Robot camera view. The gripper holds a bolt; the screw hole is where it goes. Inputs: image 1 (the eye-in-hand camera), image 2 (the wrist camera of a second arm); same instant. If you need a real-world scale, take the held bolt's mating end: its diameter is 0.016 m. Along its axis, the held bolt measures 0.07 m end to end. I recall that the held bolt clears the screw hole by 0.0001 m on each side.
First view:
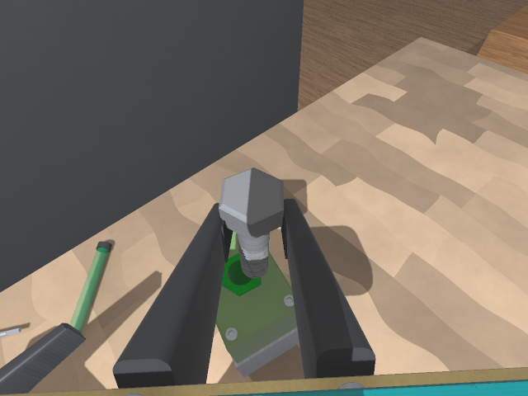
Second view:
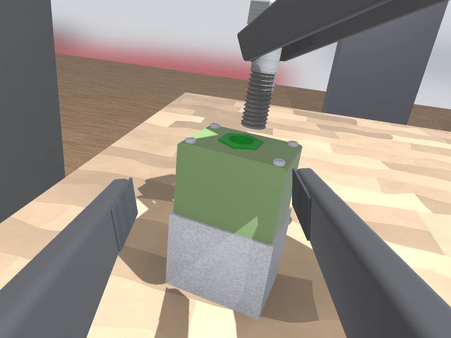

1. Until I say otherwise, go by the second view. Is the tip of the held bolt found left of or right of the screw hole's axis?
right
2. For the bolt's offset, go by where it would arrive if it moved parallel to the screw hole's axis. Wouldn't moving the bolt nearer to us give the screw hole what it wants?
Yes
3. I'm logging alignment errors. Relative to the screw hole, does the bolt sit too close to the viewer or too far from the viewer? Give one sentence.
It sits too far from the viewer.
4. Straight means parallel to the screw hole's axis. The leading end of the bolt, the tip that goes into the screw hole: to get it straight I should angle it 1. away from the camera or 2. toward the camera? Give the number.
1
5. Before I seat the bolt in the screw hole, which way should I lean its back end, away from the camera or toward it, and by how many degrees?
Toward the camera, by 2 degrees.
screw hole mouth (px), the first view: (240, 272)
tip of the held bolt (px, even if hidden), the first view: (254, 266)
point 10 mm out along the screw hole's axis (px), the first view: (239, 265)
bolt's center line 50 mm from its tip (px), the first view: (252, 219)
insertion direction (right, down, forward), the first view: [0.04, 0.60, 0.80]
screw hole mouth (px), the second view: (241, 139)
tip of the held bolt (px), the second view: (253, 126)
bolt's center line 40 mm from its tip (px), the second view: (265, 59)
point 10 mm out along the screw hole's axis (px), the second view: (243, 124)
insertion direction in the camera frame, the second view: [-0.11, 0.91, 0.41]
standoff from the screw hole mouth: 0.0077 m
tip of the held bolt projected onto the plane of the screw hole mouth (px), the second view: (251, 137)
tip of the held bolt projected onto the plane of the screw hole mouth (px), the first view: (255, 271)
